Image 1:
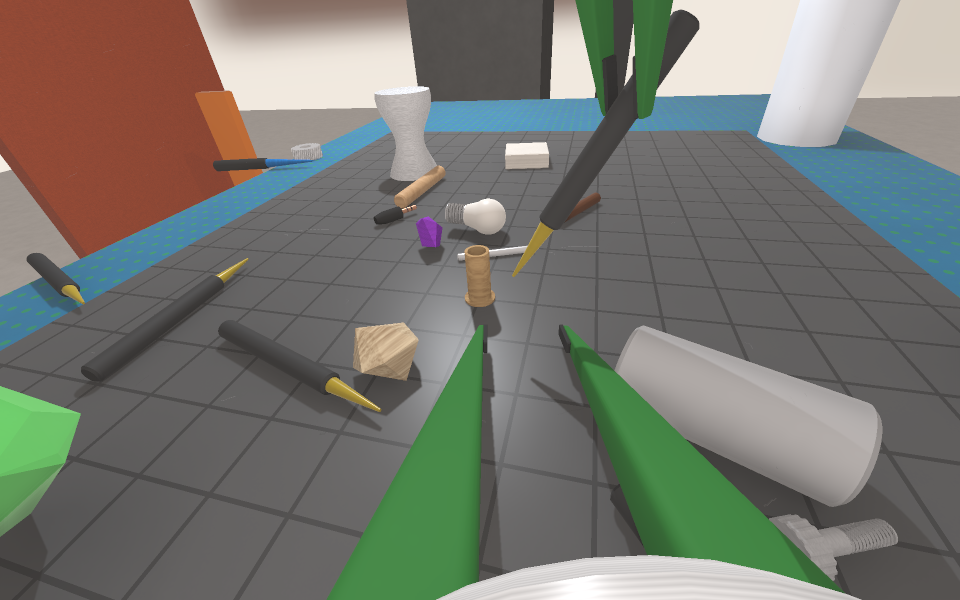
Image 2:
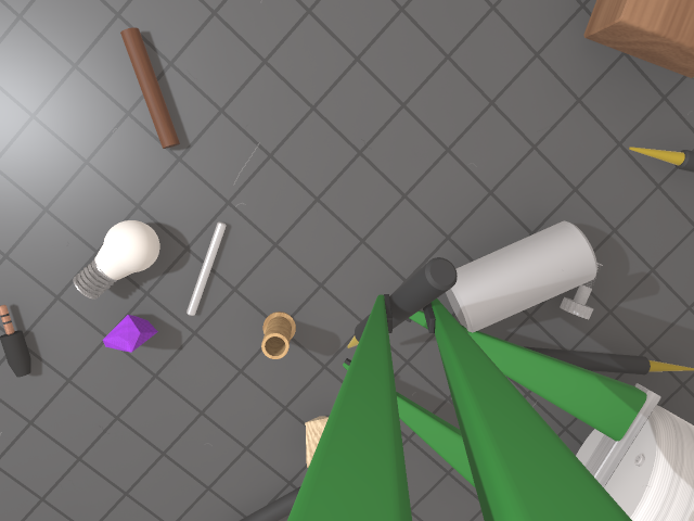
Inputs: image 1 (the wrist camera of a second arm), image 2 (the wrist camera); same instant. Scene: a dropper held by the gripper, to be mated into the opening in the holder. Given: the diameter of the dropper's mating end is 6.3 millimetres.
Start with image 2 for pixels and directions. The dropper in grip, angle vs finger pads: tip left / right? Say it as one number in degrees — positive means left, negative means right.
15.3

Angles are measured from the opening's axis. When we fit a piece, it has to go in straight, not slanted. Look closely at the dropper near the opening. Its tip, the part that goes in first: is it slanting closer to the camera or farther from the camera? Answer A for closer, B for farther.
B

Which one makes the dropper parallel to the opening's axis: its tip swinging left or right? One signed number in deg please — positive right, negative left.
10.6

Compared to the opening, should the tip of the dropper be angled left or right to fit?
Right.

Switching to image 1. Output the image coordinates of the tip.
[513, 276]

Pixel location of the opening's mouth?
[476, 250]

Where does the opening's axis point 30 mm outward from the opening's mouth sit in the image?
[472, 190]

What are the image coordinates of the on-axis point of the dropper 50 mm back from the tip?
[586, 167]

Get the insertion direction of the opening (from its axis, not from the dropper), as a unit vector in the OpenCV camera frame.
[0.06, 0.81, 0.58]

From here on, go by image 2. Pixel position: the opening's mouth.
[275, 346]

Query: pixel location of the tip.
[348, 346]

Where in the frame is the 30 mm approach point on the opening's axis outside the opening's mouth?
[269, 372]

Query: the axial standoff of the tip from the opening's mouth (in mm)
3 mm

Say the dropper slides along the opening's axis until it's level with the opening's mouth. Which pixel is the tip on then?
[348, 344]

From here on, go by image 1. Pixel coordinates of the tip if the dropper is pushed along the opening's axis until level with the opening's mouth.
[513, 281]

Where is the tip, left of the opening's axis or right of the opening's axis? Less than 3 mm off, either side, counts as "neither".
Right

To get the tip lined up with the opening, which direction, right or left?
Left
